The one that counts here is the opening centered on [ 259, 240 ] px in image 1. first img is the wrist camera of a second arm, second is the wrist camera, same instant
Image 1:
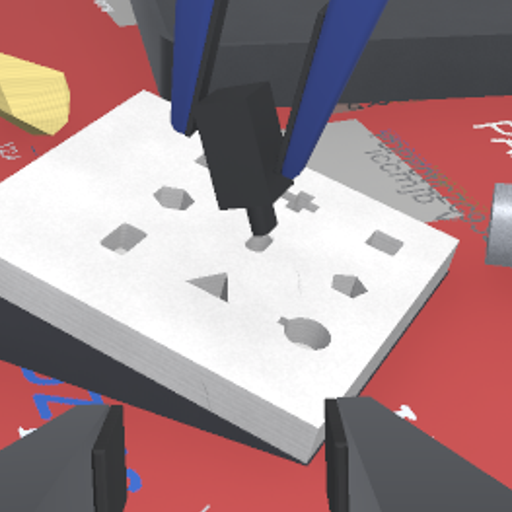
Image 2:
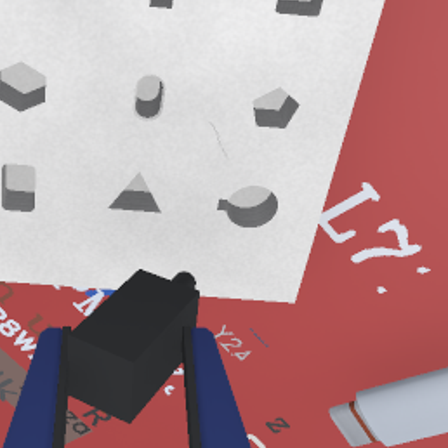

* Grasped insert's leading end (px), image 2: (185, 288)
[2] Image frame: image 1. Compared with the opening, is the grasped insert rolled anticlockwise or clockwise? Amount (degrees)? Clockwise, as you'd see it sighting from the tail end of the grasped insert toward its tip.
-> Anticlockwise, 5°
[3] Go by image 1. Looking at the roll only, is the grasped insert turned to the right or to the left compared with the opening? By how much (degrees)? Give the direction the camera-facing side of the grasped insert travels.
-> Right, 5°
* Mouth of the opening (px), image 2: (149, 98)
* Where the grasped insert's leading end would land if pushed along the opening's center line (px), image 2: (179, 216)
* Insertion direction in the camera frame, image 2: [0.00, -0.59, 0.81]
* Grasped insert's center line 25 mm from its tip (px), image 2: (105, 372)
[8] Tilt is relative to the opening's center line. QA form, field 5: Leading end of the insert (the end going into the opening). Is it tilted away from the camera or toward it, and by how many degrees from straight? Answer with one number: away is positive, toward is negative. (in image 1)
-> -14°
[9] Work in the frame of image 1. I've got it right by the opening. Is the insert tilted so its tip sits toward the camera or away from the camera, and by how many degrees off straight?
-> Tip toward the camera, 14°
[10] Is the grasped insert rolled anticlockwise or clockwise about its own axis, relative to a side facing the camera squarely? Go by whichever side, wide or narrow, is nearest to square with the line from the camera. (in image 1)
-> Clockwise
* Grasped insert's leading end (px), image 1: (265, 230)
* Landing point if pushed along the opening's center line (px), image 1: (241, 312)
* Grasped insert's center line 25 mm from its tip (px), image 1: (233, 102)
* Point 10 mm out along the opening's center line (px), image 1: (270, 203)
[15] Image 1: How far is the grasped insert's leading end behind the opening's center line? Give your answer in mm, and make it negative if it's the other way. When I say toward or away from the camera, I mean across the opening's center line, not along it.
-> -26
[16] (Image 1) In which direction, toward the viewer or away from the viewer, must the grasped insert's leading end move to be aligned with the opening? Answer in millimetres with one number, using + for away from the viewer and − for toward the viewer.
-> 26
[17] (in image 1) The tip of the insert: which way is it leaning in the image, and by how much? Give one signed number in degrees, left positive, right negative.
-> -29°
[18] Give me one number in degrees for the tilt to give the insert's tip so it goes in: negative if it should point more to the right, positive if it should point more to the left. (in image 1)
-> +29°
